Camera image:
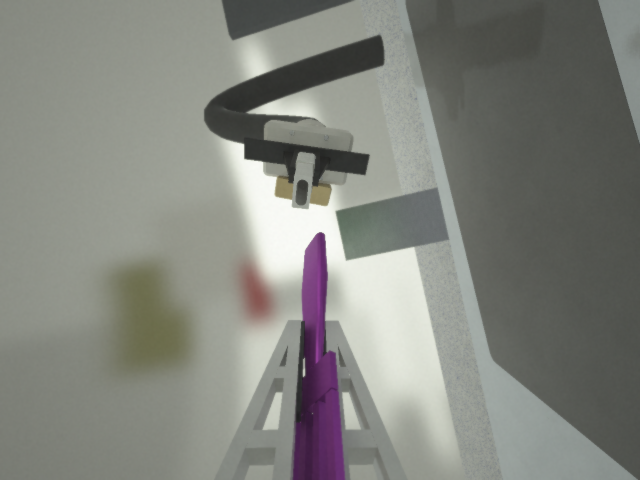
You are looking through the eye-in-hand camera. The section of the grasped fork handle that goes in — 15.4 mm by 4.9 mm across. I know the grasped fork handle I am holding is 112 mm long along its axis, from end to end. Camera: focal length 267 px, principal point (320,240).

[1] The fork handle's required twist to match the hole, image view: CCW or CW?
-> CCW
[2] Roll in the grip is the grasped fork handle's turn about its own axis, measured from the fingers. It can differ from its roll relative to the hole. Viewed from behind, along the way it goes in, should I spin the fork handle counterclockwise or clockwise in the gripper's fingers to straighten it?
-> counterclockwise
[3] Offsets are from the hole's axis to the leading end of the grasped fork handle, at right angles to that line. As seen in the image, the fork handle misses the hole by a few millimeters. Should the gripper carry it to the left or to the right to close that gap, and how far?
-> To the left, 9.6 mm
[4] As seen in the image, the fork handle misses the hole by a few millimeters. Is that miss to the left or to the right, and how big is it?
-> To the right, 9.6 mm
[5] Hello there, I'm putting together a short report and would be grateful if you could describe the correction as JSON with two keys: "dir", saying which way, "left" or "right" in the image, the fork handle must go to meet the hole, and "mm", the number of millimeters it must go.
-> {"dir": "left", "mm": 9.6}
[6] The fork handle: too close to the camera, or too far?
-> Too far
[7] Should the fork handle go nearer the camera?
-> Yes
